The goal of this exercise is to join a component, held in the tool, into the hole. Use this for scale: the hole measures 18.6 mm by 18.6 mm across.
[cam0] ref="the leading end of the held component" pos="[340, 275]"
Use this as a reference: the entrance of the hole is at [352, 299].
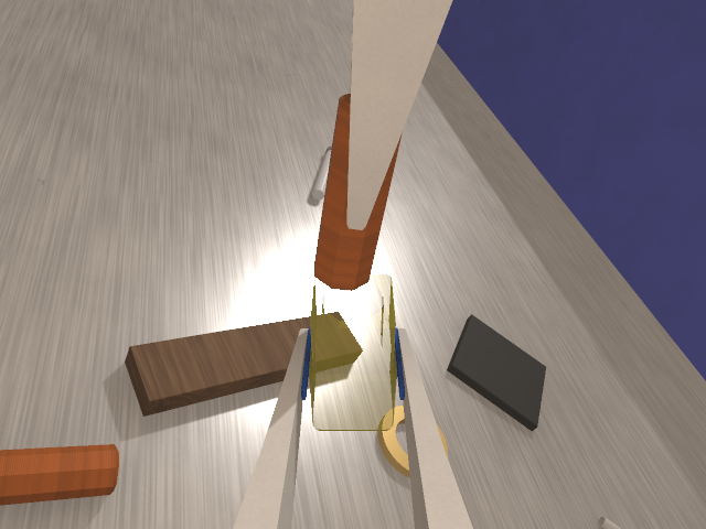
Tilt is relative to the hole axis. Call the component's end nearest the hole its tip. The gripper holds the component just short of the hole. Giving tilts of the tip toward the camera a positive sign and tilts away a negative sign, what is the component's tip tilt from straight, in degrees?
+3°

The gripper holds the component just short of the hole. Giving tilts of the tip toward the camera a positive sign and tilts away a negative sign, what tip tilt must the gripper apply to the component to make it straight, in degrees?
-3°

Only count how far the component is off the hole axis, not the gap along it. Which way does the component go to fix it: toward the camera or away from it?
Toward the camera, 1 mm.

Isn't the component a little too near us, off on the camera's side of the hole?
No

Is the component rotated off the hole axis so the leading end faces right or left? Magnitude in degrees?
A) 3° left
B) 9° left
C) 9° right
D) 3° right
B

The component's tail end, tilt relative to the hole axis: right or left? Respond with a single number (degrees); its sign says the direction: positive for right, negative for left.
9

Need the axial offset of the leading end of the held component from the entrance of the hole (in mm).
9

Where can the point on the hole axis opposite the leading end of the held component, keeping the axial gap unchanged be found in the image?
[352, 278]

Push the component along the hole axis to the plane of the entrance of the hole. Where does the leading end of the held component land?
[341, 297]

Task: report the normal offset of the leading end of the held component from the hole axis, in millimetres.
4
